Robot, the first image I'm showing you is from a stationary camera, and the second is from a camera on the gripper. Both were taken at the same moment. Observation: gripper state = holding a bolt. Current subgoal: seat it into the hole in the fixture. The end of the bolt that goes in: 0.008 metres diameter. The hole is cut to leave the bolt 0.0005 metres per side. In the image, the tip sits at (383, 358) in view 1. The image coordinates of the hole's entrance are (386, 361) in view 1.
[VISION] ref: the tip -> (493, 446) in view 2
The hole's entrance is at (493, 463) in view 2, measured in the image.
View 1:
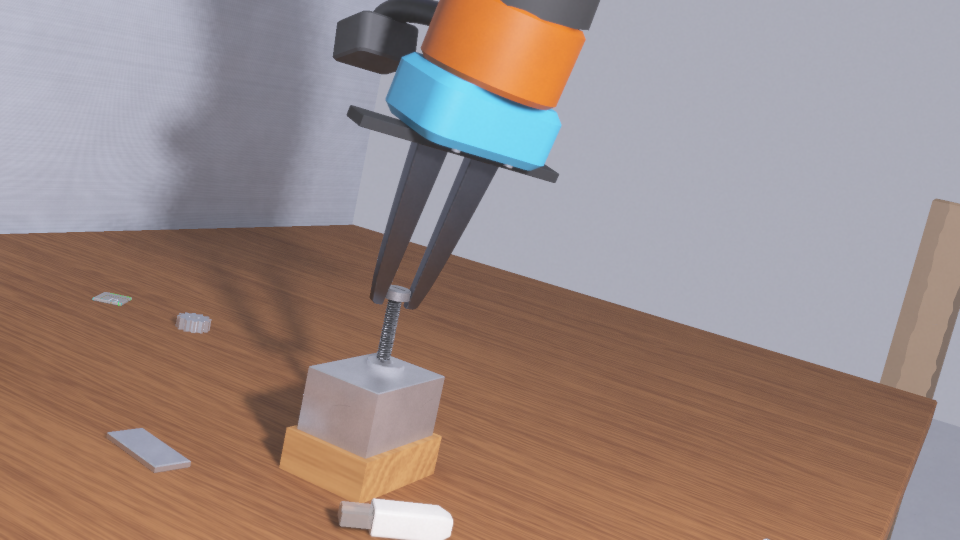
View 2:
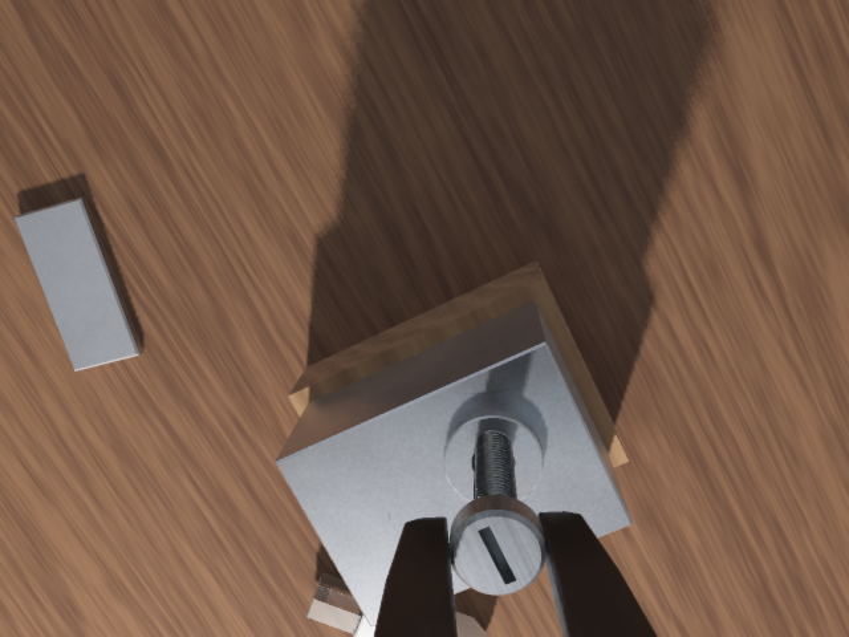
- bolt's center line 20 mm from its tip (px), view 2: (495, 493)
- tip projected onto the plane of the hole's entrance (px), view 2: (493, 446)
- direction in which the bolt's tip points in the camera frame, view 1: [-0.21, 0.96, 0.17]
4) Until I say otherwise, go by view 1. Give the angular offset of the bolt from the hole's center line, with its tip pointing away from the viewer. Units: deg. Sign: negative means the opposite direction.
0
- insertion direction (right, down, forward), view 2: [0.07, -0.26, 0.96]
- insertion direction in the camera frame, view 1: [-0.21, 0.96, 0.17]
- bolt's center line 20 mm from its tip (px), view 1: (390, 323)
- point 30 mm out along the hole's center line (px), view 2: (495, 541)
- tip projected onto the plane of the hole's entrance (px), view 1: (383, 359)
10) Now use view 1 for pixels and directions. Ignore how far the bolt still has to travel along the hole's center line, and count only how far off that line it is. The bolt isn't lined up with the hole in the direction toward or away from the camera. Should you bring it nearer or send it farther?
Nearer
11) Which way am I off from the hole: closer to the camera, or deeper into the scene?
Deeper into the scene.
